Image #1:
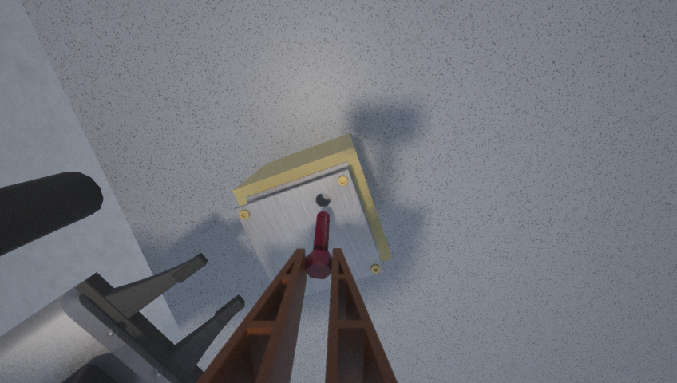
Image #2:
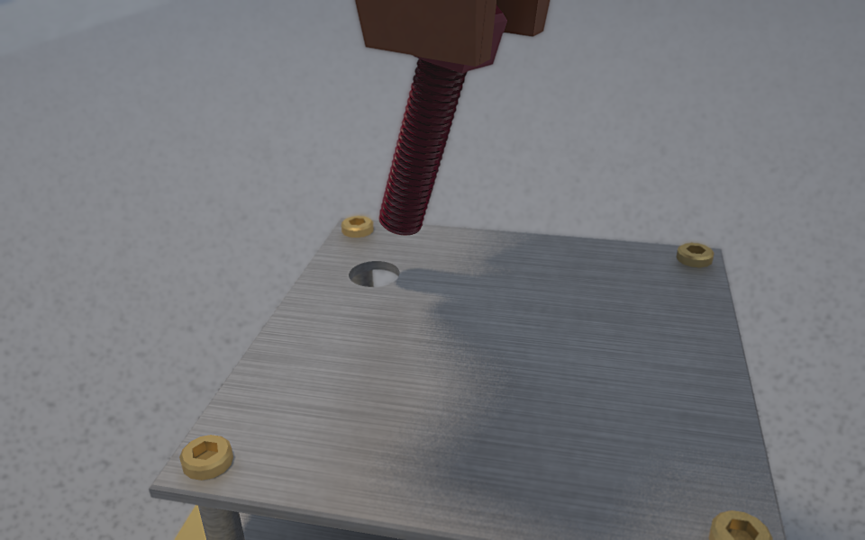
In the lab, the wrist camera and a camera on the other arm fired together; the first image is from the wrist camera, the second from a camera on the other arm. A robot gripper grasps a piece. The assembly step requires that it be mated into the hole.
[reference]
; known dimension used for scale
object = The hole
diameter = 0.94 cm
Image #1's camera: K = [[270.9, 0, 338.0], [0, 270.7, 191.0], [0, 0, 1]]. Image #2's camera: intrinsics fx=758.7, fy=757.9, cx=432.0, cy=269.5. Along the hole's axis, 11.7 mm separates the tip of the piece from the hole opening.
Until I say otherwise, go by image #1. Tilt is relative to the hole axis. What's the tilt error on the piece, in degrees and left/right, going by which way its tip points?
3° left
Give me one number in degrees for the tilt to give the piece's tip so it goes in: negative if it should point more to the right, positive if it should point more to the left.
-3°
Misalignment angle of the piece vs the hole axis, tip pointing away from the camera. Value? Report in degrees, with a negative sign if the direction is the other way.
-18
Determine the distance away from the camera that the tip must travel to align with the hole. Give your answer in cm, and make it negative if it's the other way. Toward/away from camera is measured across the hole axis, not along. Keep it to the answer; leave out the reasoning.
-0.56
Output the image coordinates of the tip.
[323, 216]
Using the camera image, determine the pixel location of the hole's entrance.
[323, 200]
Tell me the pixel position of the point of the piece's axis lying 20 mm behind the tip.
[321, 240]
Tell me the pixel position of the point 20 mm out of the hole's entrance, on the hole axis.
[320, 212]
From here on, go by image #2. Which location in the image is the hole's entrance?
[374, 273]
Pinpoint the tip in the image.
[399, 222]
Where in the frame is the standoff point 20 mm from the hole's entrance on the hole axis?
[367, 173]
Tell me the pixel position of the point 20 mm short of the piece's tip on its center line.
[426, 123]
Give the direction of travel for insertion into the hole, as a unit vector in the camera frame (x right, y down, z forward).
[0.02, 0.86, 0.51]
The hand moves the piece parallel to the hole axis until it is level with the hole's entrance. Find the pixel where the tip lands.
[402, 279]
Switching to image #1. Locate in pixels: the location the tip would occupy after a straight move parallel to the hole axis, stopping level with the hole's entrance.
[324, 208]
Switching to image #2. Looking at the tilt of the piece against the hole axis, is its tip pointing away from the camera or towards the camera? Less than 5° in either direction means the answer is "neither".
away
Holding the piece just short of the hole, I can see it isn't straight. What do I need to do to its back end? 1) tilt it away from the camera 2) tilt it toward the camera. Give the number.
1
